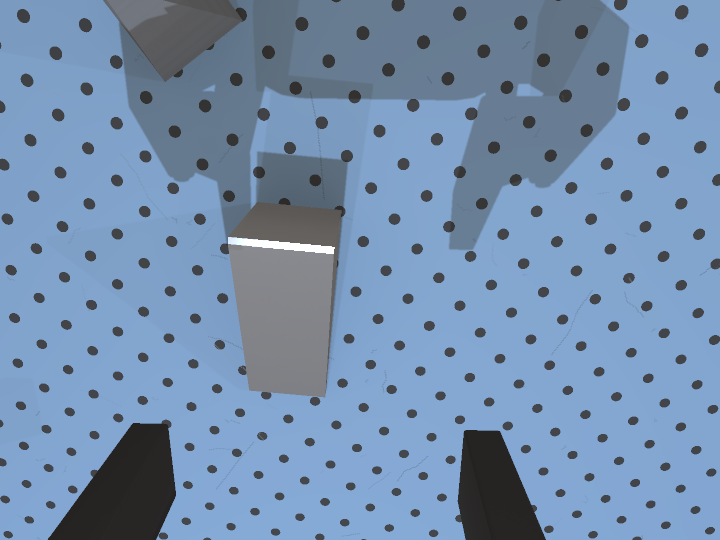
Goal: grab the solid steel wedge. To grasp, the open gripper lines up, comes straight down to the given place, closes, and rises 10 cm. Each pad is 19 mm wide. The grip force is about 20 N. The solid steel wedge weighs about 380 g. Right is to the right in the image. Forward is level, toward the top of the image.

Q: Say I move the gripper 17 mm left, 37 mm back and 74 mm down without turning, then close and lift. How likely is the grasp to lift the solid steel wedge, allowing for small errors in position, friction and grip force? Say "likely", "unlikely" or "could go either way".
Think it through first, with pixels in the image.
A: Open fingertips: [203, 413] and [376, 416]
Their height above the table: 13 mm
Way in: clear.
Between the pads: nothing. They close 5 mm short of it.
Answer: unlikely
